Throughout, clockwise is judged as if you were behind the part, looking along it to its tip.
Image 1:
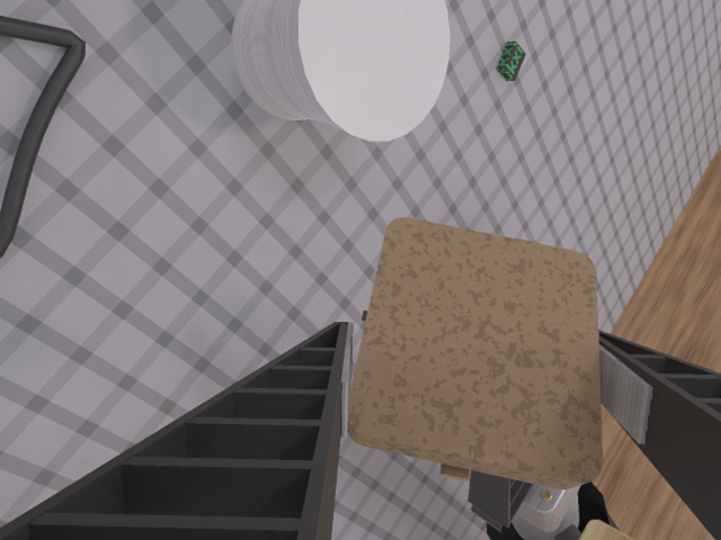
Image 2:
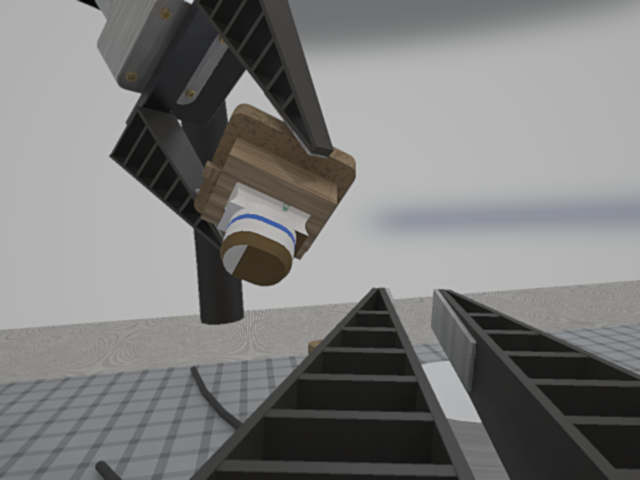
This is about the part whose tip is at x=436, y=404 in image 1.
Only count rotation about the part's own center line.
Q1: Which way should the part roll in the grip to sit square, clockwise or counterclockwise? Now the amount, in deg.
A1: counterclockwise, 10°

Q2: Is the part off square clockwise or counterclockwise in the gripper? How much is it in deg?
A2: clockwise, 10°

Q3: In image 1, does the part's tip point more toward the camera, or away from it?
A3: away
